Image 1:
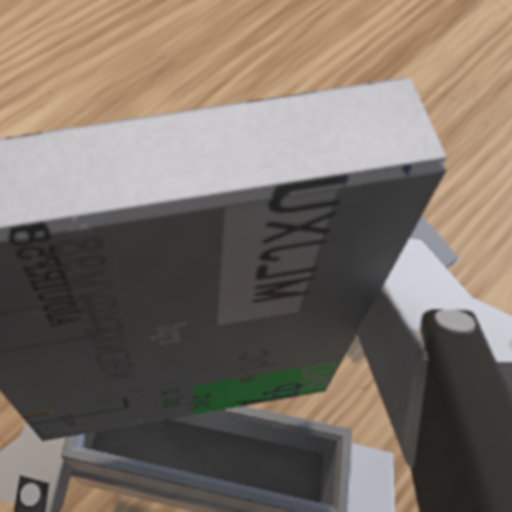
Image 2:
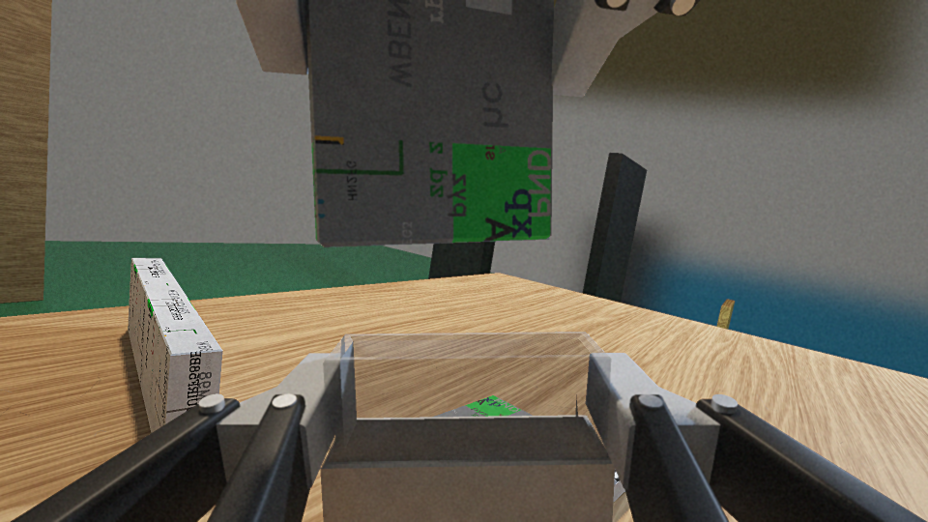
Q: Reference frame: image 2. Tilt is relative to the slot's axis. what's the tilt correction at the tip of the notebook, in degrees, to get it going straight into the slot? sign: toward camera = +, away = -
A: -3°

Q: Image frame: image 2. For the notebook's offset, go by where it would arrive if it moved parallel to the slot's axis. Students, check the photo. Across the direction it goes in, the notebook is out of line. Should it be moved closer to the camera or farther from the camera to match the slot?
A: Closer

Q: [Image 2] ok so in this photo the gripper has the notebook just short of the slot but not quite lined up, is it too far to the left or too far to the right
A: too far to the left
